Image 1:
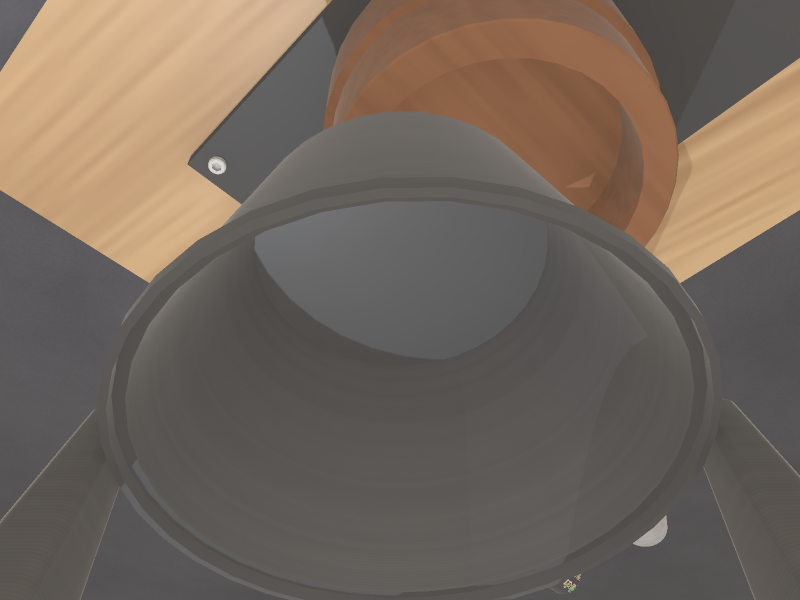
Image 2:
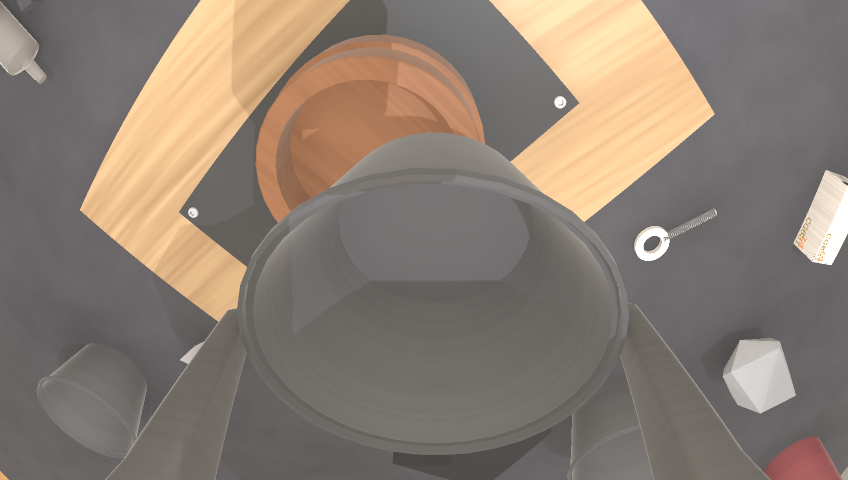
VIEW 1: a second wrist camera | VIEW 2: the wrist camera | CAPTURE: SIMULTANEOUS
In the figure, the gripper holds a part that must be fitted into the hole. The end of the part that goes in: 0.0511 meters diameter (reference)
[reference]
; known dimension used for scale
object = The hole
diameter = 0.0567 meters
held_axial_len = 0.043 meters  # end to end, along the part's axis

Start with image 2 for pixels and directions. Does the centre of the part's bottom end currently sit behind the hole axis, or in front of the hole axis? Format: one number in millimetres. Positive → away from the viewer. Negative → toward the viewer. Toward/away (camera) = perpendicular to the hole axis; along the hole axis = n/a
1.4
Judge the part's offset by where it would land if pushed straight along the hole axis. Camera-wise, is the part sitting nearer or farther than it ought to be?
farther
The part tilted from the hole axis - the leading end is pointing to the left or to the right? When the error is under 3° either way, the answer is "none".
none
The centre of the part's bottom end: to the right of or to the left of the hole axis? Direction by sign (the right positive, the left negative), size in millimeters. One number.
20.4
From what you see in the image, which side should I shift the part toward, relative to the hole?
The left
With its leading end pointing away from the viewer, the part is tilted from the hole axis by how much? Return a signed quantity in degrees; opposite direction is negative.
-3.6
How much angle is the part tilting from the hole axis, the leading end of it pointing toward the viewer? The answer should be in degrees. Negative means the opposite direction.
3.6
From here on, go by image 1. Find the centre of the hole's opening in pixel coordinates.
[499, 196]
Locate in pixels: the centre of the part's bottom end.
[401, 255]
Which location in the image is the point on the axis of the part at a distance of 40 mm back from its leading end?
[410, 434]
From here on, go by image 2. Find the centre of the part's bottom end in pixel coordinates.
[434, 226]
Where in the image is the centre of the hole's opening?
[367, 173]
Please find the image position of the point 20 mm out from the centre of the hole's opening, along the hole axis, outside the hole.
[358, 202]
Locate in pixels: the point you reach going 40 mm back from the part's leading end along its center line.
[432, 341]
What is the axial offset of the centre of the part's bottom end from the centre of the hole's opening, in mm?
25.0 mm
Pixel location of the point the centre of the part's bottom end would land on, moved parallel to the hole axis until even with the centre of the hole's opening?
[434, 186]
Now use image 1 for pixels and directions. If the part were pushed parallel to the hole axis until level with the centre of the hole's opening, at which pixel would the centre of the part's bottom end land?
[400, 178]
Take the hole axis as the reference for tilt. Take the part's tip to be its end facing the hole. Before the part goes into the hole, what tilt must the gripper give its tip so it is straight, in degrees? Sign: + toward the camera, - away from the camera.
+3.2°
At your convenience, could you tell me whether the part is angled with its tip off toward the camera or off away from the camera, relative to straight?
Away
